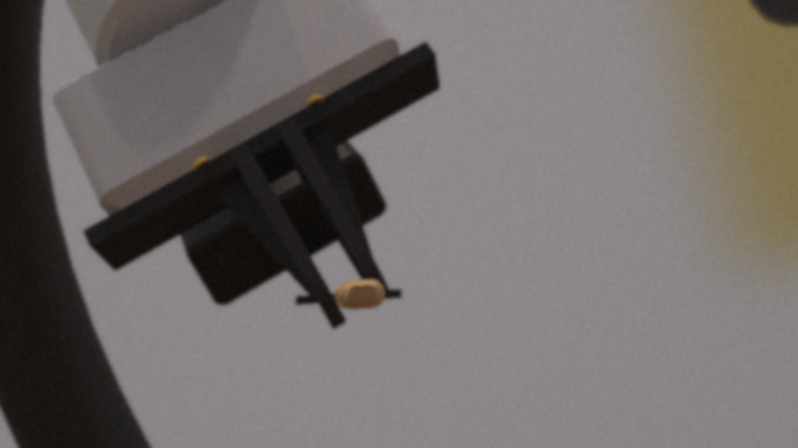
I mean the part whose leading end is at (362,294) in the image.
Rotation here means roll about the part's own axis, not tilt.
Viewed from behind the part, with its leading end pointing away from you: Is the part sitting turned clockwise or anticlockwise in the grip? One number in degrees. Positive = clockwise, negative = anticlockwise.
-26
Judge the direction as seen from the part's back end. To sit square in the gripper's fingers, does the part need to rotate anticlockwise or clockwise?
clockwise
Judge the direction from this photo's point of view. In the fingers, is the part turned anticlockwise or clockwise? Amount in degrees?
clockwise, 26 degrees
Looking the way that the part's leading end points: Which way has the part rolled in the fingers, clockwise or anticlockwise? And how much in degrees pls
anticlockwise, 26 degrees
